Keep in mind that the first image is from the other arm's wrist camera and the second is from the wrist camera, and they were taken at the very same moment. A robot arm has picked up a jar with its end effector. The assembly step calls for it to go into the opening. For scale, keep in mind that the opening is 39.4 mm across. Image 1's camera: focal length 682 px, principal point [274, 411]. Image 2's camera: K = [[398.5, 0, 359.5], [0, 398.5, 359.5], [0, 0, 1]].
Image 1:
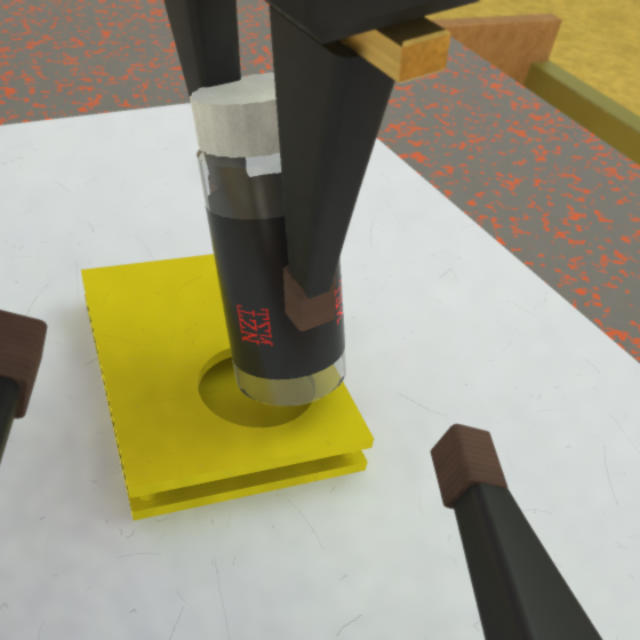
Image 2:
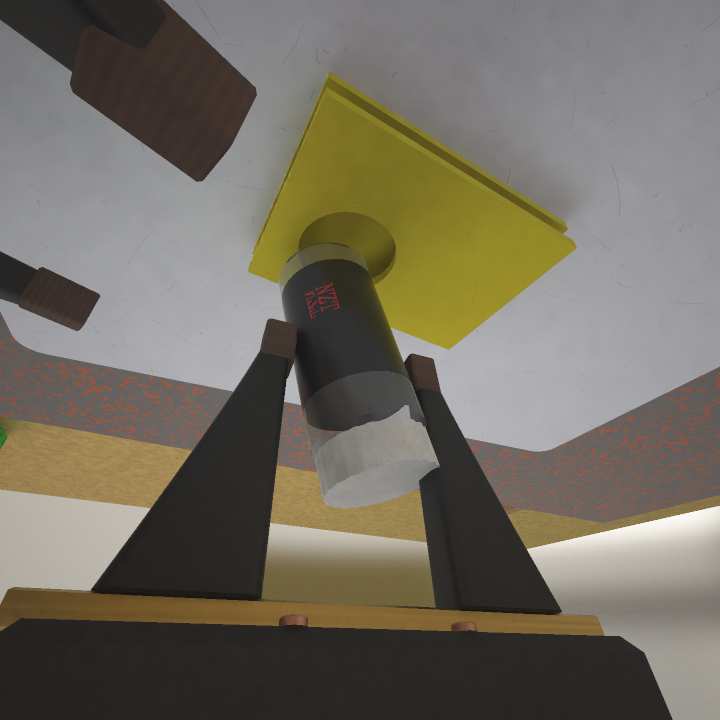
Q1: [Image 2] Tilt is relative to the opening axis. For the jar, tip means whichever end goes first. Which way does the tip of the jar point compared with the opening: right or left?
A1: Left

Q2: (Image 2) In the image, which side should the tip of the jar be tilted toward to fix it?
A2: Right

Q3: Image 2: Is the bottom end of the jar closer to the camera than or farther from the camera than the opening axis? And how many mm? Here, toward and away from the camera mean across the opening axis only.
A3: Farther, 6.7 mm
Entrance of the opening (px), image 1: [256, 383]
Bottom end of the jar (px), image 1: [291, 377]
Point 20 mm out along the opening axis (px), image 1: [260, 338]
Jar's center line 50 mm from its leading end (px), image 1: [274, 230]
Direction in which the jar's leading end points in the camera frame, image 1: [0.11, 0.80, 0.59]
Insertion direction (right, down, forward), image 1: [-0.08, 0.68, 0.73]
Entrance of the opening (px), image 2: [347, 255]
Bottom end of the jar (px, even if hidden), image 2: [322, 276]
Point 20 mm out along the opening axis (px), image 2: [345, 290]
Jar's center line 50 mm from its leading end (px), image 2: [351, 377]
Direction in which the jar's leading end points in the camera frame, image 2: [-0.24, -0.79, 0.56]
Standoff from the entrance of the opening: 6.3 mm
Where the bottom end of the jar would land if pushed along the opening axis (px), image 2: [323, 265]
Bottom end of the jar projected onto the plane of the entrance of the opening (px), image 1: [289, 390]

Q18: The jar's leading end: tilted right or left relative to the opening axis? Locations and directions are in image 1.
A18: Right

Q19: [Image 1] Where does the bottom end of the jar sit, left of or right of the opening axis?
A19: Right

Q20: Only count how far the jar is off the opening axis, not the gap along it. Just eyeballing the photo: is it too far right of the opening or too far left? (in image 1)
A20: It's too far right.

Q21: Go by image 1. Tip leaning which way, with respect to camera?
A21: Toward the camera.

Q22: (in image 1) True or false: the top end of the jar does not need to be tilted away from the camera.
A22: True
